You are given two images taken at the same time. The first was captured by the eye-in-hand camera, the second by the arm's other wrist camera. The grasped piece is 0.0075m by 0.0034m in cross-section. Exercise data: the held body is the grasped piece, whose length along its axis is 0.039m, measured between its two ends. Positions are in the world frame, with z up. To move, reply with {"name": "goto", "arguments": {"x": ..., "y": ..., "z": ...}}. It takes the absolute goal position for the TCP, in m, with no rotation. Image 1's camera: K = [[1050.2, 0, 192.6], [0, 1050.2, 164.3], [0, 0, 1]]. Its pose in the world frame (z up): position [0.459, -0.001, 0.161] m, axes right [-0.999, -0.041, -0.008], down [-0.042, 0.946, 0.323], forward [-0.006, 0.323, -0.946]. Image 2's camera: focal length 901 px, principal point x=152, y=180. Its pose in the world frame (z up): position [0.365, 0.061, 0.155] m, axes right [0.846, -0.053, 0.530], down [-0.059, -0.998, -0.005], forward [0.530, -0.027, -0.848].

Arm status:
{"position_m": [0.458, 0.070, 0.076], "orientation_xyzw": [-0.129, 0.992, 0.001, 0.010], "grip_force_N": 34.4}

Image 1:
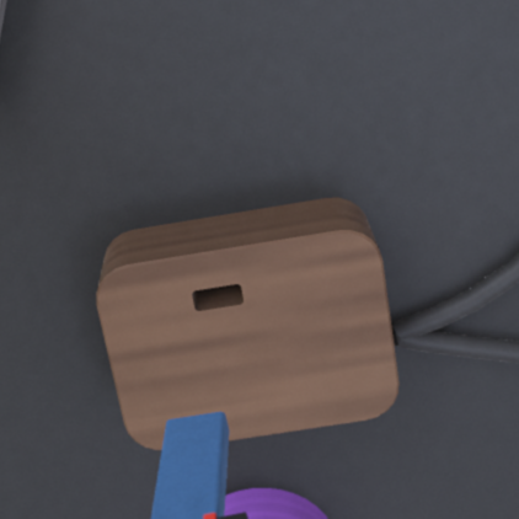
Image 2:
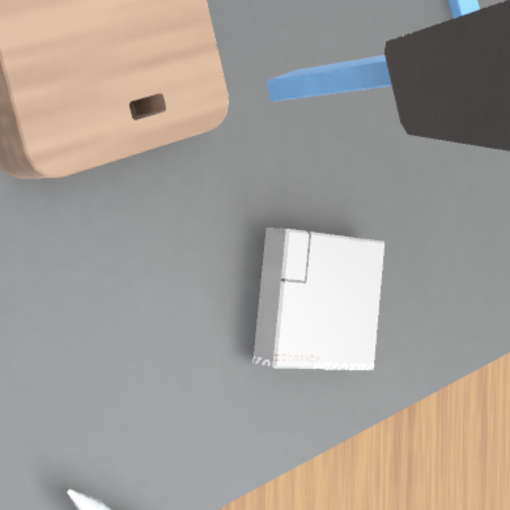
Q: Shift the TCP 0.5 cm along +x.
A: {"name": "goto", "arguments": {"x": 0.463, "y": 0.070, "z": 0.076}}

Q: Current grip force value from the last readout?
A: 34.4 N
